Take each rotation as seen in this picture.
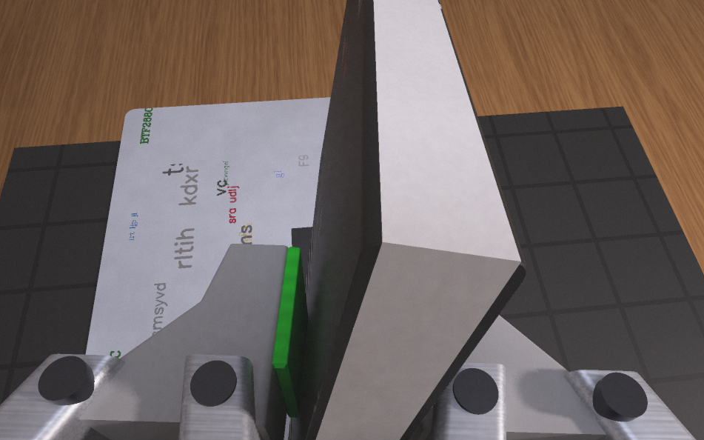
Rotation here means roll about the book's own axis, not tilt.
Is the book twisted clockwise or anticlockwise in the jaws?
Clockwise
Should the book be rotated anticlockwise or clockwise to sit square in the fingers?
Anticlockwise
